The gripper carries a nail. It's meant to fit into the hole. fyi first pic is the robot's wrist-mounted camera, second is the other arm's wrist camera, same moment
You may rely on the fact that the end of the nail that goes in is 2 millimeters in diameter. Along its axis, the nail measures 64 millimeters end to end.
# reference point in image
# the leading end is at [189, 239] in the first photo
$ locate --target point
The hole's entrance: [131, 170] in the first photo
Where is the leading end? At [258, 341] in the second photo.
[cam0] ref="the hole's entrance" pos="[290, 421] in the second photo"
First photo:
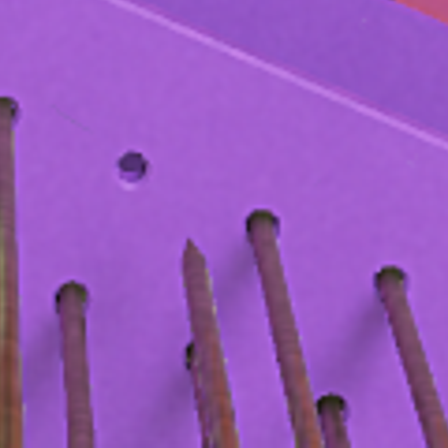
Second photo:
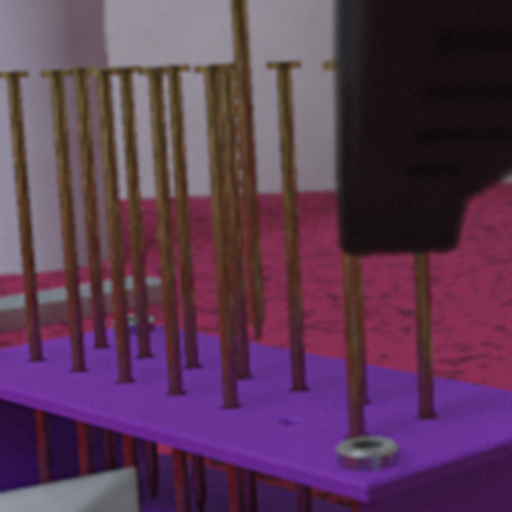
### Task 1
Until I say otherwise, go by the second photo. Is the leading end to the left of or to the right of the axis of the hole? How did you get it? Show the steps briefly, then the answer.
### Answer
Leading end at [258, 341], hole at [290, 421]
Gap along the axis ≈ 9.4 mm
Pushed straight in, it lands at [262, 419]
Its miss has a component of 28.2 px to the left
Scale that way ≈ 8.44 px/mm
Offset = 28.2 / 8.44 = 3.3 mm
Answer: Left

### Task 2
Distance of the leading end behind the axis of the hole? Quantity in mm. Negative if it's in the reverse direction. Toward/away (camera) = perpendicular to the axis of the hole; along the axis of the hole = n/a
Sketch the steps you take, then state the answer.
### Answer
The second photo: leading end at [258, 341], hole at [290, 421]
The first photo: leading end at [189, 239], hole at [131, 170]
Let g be the gap along the axis, d the offset away from the second photo's camera, and s the offset to the right in the second photo
s ≈ -3.3 mm
In the second photo it looks 9.5 mm out along the axis: 0.97 g + 0.25 d = 9.5
In the first photo it looks 5.0 mm out along the axis: 0.5 g + 0.82 d + 0.27 s = 5.0
Solving: g = 9.4 mm, d = 1.4 mm
Answer: 1.4

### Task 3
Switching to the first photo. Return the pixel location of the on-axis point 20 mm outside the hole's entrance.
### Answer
[152, 333]

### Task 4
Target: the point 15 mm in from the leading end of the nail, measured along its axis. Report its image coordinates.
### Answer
[212, 372]

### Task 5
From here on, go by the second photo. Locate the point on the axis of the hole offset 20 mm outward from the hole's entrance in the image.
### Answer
[282, 253]

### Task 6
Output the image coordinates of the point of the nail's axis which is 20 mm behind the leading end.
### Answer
[248, 171]

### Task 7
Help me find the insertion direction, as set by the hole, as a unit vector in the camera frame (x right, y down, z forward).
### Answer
[0.04, 0.98, 0.19]

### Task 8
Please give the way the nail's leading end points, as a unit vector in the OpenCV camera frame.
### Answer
[0.05, 0.98, 0.19]

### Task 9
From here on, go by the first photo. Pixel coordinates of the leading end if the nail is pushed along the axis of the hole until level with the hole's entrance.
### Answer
[177, 168]

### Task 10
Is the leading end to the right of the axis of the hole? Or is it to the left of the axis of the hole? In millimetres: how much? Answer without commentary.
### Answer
3.6 mm right

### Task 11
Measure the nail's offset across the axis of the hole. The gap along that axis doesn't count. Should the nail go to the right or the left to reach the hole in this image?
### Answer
The left
